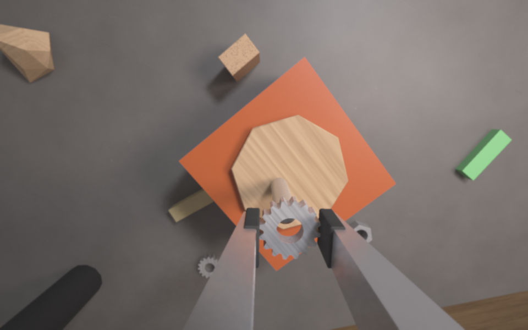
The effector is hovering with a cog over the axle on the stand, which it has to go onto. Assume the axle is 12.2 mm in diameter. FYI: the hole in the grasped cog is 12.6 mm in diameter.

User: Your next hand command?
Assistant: It's lined up and straight, so slide it straight on.
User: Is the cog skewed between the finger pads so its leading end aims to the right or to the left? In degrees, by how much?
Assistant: 0°
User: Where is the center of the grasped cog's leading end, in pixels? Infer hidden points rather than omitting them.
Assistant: (288, 224)
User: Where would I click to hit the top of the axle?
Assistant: (286, 215)
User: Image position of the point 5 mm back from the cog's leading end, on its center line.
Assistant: (289, 228)
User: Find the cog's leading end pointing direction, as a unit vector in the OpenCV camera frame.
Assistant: [-0.02, -0.20, 0.98]
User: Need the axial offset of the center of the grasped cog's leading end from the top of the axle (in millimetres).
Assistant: 11.7 mm
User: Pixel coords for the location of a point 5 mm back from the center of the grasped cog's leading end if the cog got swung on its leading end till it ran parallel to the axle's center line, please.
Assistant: (289, 228)
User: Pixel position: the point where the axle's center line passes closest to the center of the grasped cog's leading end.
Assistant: (288, 224)
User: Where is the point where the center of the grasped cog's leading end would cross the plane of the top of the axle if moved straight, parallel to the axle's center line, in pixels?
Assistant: (286, 215)
